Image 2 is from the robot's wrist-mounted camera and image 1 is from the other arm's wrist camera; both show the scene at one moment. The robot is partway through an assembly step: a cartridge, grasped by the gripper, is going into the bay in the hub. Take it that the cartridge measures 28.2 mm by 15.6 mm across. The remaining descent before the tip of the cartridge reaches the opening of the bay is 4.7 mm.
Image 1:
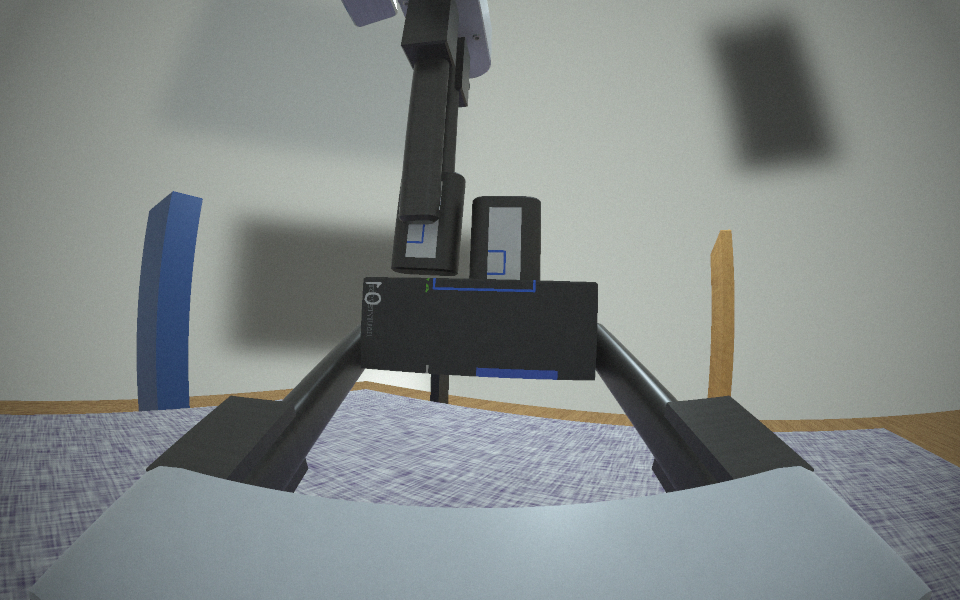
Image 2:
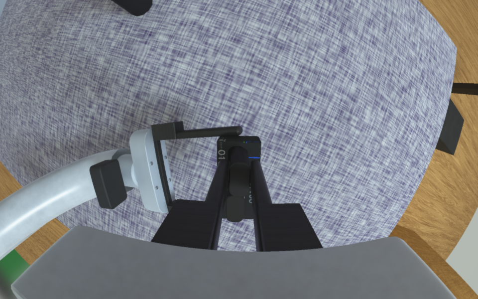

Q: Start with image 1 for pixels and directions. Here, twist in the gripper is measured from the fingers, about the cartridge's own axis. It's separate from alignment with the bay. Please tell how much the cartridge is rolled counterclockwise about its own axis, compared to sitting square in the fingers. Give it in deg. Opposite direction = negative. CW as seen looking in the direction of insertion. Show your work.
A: Across its tip, its midline runs from [394, 271] to [455, 274]
Square in the fingers, that would run from [394, 271] to [455, 274]
So it's rolled about 0°
=> 0
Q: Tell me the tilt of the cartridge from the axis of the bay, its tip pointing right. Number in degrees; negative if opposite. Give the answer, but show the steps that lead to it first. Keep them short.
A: Tip at [424, 272]
10 mm back along its center line: [426, 249]
If it were straight, that would be at [425, 249]
The difference has a component of 0.8 px right
At about 2.37 px/mm, that's 0.8 / 2.37 = 0.3 mm
Its tail end leans asin(0.3 / 10) = 2° that way, so its tip points left
=> -2
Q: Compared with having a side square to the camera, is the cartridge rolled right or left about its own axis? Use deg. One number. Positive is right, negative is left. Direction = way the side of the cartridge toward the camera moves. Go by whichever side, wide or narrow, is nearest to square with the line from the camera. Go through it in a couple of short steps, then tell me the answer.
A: Across its tip, its midline runs from [394, 271] to [455, 274]
Square to the camera, that would run from [392, 270] to [455, 275]
So it's rolled about 16° left
=> -16
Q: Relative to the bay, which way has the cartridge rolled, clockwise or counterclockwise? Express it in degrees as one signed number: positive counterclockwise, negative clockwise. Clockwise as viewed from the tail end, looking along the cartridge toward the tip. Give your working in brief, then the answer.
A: Across its tip, its midline runs from [394, 271] to [455, 274]
Matched to the bay, that would run from [394, 271] to [455, 274]
So it's rolled about 0°
=> 0
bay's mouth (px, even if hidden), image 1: [424, 283]
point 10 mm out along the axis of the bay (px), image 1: [425, 259]
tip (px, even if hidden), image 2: [239, 161]
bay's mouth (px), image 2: [236, 161]
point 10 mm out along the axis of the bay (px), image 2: [236, 164]
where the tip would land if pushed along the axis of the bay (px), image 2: [239, 160]
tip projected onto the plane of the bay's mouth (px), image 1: [423, 283]
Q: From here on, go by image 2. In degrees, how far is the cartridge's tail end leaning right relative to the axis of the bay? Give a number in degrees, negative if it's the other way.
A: 1
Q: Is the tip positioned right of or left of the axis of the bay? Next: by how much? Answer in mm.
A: 2.5 mm right
